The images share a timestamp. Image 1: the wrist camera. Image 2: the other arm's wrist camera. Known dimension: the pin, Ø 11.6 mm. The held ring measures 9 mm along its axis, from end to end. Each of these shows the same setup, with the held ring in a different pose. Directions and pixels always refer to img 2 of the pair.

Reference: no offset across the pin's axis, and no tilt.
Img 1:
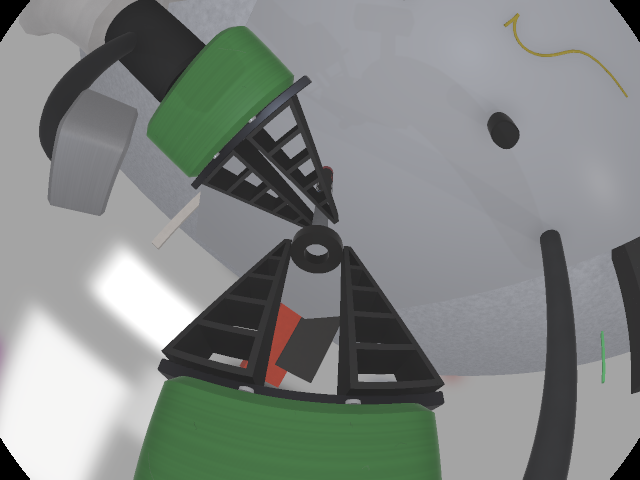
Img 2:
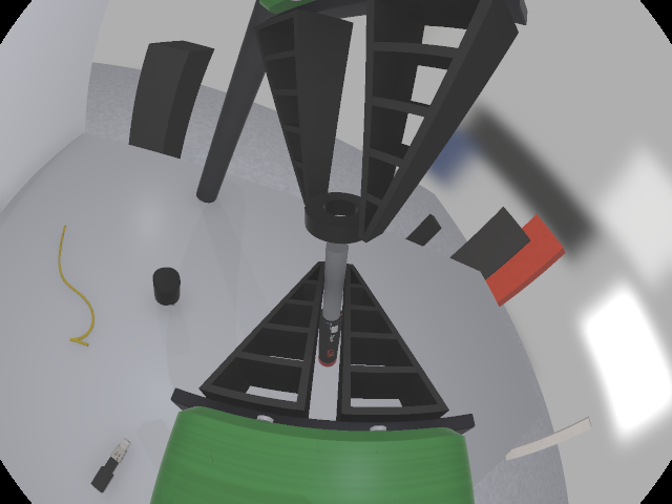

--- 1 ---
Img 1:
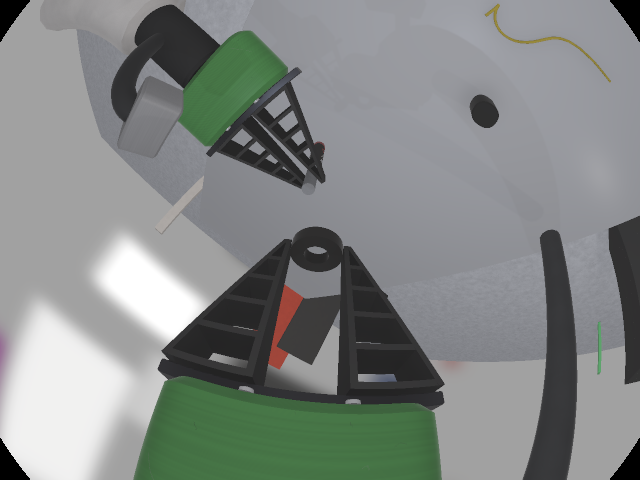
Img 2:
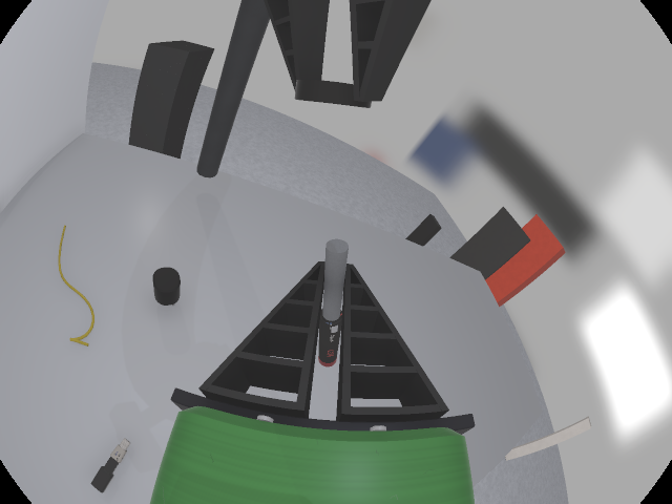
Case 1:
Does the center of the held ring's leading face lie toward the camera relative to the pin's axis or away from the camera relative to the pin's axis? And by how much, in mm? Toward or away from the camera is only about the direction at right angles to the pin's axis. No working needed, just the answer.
away, 12.7 mm
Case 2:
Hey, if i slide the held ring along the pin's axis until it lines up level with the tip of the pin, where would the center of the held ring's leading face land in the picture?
(325, 230)
